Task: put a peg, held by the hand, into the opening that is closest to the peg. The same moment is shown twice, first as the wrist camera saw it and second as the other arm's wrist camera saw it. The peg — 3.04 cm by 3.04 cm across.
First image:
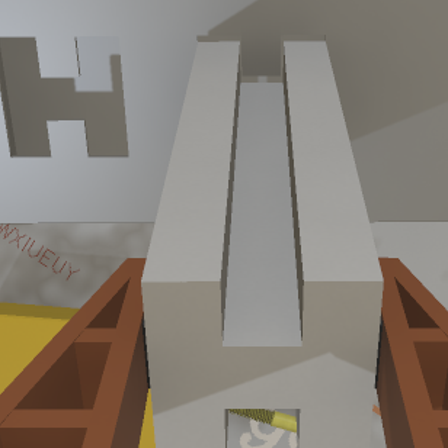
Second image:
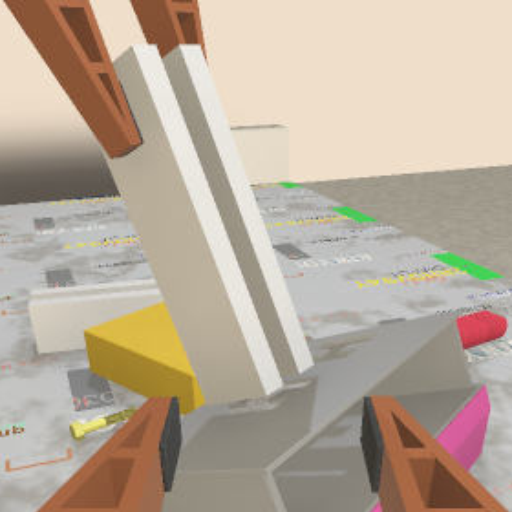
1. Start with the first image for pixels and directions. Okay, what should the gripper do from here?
It's lined up and straight, so push it straight in.
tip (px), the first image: (261, 103)
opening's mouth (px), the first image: (261, 98)
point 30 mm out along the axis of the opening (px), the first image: (261, 137)
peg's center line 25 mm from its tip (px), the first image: (261, 139)
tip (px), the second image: (260, 385)
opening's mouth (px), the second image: (264, 396)
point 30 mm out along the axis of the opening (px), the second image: (237, 320)
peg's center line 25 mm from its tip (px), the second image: (236, 322)
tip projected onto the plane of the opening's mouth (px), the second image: (264, 396)
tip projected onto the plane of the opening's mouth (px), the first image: (261, 97)
